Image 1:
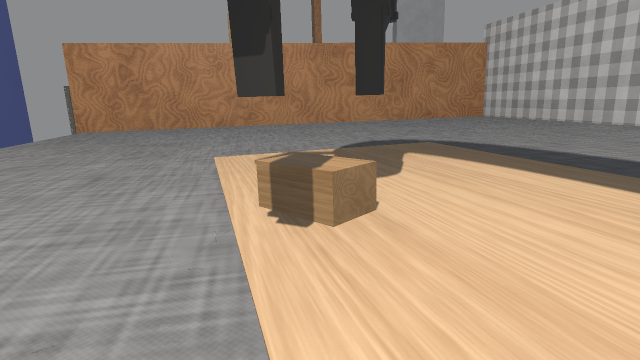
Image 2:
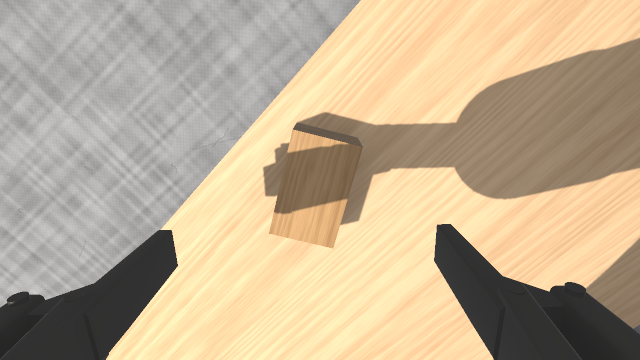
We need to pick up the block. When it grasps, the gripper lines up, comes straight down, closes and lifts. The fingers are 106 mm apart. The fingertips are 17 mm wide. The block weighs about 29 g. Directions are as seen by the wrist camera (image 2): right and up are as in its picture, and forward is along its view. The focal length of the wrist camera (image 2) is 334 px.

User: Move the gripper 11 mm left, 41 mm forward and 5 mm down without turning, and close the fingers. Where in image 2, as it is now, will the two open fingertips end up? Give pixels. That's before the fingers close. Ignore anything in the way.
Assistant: [188, 242] and [388, 238]

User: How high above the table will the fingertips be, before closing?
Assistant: 21 mm

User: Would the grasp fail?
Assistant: Yes
